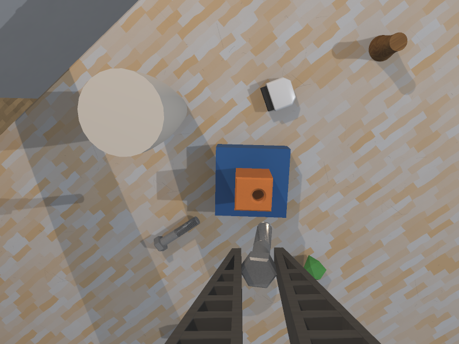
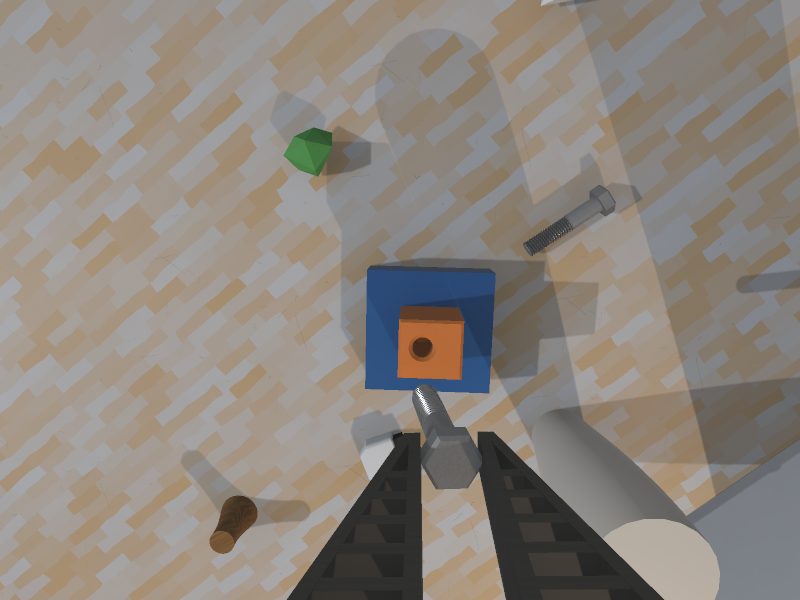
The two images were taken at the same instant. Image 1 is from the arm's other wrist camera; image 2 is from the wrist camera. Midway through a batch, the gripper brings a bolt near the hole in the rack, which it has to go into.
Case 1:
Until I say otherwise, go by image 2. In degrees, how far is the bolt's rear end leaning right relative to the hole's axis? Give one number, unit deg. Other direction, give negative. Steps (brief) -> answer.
Tip at (424, 396)
50 mm back along its center line: (450, 455)
If it were straight, that would be at (426, 456)
The difference has a component of 23.8 px right
At about 3.55 px/mm, that's 23.8 / 3.55 = 6.7 mm
Its rear end leans asin(6.7 / 50) = 8° that way, so its tip points left
Answer: 8
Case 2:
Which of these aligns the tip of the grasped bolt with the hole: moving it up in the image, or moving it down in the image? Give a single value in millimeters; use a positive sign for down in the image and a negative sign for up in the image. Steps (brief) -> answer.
Tip at (424, 396), hole at (422, 348)
Gap along the axis ≈ 71.3 mm
Pushed straight in, it lands at (422, 348)
Its miss has a component of 0.1 px up in the image
Scale that way ≈ 1.92 px/mm
Offset = 0.1 / 1.92 = 0.1 mm
Answer: 0.1
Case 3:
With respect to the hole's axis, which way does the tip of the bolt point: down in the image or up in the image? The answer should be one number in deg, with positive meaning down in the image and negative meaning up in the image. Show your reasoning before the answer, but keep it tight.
Tip at (424, 396)
50 mm back along its center line: (450, 455)
If it were straight, that would be at (426, 456)
The difference has a component of 0.3 px up in the image
At about 3.33 px/mm, that's 0.3 / 3.33 = 0.1 mm
Its rear end leans asin(0.1 / 50) = 0° that way
Answer: 0
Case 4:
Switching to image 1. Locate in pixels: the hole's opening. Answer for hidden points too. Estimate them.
(258, 196)
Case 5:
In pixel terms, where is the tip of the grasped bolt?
(264, 228)
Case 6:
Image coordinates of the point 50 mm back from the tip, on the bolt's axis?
(258, 268)
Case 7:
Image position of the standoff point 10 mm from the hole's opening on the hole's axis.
(258, 199)
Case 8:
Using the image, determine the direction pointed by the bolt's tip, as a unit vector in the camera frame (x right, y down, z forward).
[0.17, -0.22, 0.96]
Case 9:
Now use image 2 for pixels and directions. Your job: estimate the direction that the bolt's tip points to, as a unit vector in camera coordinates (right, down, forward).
[-0.10, -0.16, 0.98]
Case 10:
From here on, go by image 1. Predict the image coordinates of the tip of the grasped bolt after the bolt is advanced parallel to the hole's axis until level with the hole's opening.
(258, 196)
